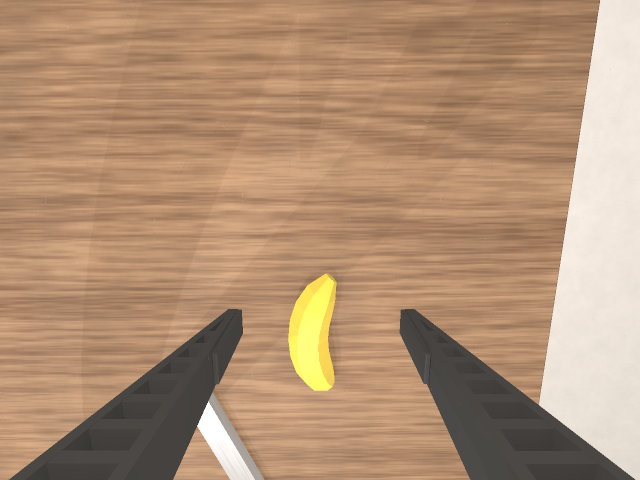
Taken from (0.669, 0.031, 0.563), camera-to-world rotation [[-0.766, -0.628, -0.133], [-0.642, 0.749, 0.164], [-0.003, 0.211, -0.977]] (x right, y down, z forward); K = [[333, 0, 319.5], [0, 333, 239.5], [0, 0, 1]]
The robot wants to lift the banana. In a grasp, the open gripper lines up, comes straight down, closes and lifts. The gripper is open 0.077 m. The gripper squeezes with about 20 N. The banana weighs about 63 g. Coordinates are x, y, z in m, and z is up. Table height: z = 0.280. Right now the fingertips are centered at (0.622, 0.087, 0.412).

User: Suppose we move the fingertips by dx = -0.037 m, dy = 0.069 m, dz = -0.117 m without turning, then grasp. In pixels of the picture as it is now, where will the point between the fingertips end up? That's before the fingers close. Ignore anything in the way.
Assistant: (303, 341)

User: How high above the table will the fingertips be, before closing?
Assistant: 0.015 m

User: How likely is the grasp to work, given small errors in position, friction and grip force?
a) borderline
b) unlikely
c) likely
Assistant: a
